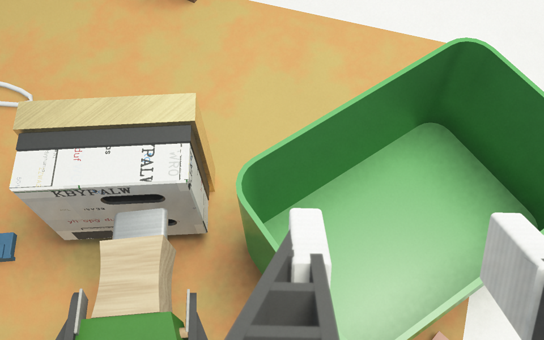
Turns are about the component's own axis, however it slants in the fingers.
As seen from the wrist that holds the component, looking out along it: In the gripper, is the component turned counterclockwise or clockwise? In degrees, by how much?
counterclockwise, 16°
